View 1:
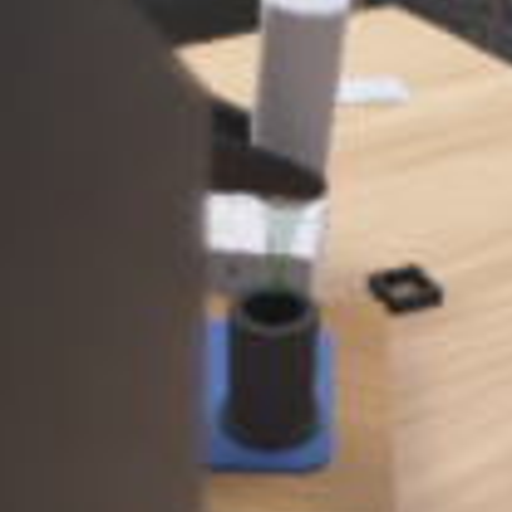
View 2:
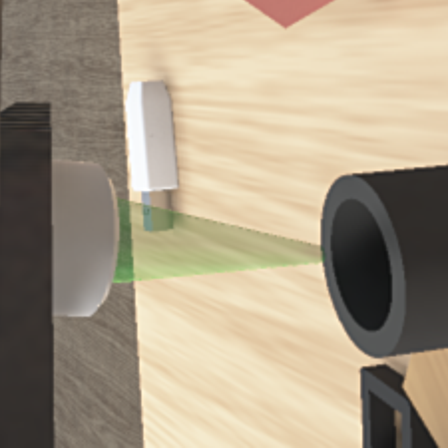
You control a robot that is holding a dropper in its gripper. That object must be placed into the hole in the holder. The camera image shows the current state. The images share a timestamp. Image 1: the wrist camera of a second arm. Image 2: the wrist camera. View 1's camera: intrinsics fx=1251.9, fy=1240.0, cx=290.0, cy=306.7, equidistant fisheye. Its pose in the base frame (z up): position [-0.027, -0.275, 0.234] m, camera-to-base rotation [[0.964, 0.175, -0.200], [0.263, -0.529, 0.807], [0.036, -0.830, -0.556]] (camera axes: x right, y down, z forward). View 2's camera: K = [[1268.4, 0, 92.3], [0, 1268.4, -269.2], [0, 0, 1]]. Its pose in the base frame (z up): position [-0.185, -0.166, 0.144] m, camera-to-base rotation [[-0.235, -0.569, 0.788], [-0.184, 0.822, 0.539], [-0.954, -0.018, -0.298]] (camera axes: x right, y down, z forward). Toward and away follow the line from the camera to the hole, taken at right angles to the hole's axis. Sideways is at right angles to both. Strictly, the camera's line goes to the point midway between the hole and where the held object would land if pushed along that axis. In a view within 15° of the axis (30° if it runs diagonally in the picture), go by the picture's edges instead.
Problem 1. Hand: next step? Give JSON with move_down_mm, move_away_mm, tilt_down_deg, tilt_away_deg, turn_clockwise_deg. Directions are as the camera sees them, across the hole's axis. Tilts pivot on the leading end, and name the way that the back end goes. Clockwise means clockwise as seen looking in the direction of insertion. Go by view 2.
{"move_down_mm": 1.8, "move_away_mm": 1.8, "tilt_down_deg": 9, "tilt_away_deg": 4, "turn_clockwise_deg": 0}
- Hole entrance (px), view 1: (273, 307)
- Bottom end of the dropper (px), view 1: (274, 291)
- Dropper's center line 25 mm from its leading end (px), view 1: (282, 215)
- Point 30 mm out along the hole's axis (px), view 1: (277, 207)
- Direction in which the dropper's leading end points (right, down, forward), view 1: [-0.09, 0.73, 0.68]
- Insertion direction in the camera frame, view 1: [-0.04, 0.83, 0.56]
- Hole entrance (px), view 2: (360, 264)
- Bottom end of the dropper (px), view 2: (321, 254)
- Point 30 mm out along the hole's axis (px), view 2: (160, 288)
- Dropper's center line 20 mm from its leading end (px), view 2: (189, 245)
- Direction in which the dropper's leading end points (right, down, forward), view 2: [0.94, 0.18, 0.29]
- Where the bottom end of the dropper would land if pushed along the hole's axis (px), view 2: (363, 249)
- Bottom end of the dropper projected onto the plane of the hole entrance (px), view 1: (273, 312)
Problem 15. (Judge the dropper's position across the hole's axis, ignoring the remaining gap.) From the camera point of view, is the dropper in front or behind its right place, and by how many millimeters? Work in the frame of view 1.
In front, 3 mm
